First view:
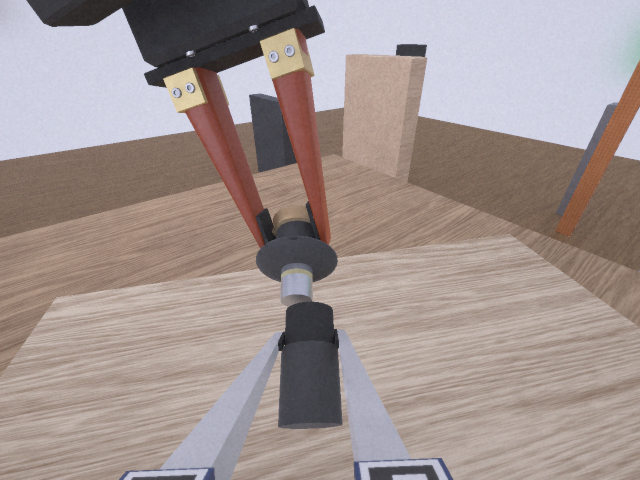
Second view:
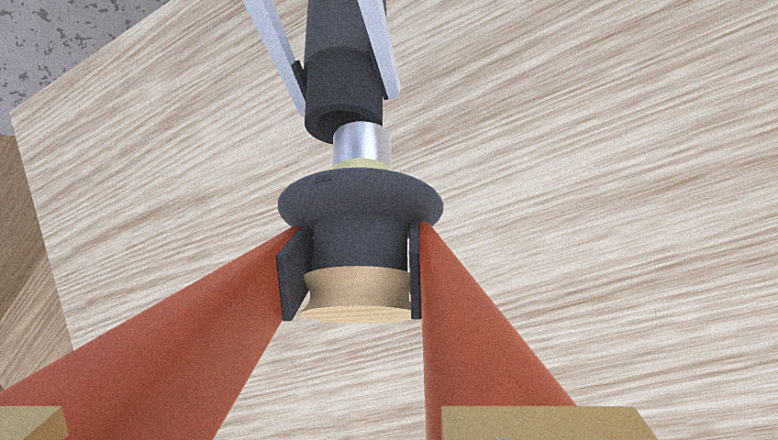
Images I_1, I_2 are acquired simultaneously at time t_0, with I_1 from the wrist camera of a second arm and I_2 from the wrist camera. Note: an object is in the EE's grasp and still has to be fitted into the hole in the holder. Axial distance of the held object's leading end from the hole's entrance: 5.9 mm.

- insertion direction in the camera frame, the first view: [0.03, 0.82, -0.58]
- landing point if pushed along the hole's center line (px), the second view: (362, 120)
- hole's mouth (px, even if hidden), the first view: (309, 311)
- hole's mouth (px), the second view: (343, 126)
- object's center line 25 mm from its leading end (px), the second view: (361, 208)
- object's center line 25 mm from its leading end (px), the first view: (297, 263)
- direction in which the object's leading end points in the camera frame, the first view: [0.03, 0.82, -0.58]
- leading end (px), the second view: (362, 136)
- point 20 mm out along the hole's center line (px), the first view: (309, 279)
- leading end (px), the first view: (296, 301)
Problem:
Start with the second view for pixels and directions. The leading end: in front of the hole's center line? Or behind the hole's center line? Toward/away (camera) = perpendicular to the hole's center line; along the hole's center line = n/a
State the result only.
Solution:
in front
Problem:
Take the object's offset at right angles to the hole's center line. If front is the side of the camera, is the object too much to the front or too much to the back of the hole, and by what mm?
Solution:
Too much to the front, 4.1 mm.
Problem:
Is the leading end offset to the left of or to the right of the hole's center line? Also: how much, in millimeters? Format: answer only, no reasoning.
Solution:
6.1 mm right
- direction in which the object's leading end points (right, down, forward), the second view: [0.00, -0.94, 0.34]
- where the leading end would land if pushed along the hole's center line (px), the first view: (296, 311)
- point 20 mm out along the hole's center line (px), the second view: (342, 181)
